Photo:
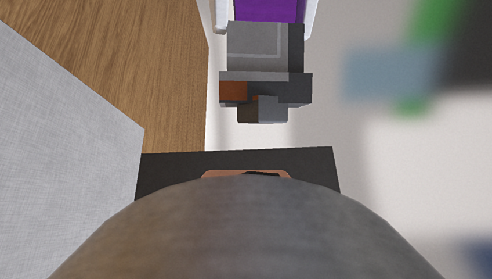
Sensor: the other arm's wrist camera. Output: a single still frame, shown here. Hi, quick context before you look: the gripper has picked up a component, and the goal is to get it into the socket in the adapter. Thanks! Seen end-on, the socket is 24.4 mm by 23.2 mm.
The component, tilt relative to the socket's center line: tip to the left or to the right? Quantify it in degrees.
0 deg
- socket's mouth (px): (257, 177)
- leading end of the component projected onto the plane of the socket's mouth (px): (262, 177)
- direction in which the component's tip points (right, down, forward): [0.00, 1.00, 0.06]
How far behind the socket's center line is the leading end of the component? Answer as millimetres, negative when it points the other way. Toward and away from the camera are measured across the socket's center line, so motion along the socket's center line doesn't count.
0
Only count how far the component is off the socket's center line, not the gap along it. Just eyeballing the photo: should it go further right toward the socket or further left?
It should go further left.
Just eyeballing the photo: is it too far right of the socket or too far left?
It's too far right.
